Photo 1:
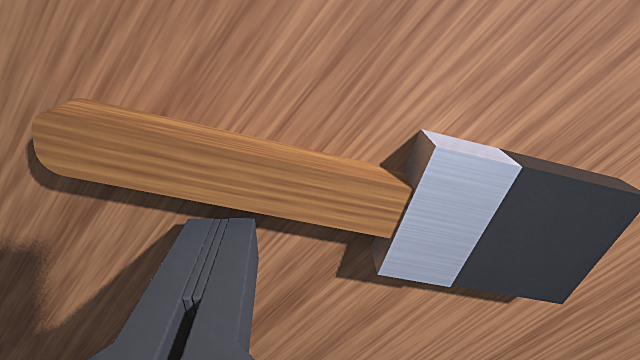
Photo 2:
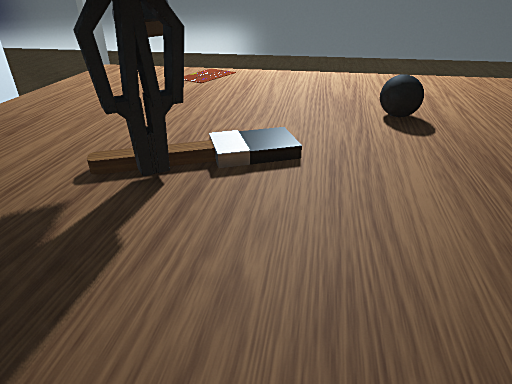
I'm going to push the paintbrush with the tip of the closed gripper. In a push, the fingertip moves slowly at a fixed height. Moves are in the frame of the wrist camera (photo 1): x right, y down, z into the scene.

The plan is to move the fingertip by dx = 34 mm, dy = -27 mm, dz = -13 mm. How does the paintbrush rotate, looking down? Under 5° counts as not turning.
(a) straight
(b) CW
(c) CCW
b

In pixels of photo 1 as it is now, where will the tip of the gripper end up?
(333, 152)

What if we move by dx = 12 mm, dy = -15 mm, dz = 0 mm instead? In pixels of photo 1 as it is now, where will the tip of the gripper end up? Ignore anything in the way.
(261, 194)

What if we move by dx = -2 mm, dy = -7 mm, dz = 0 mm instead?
(218, 216)
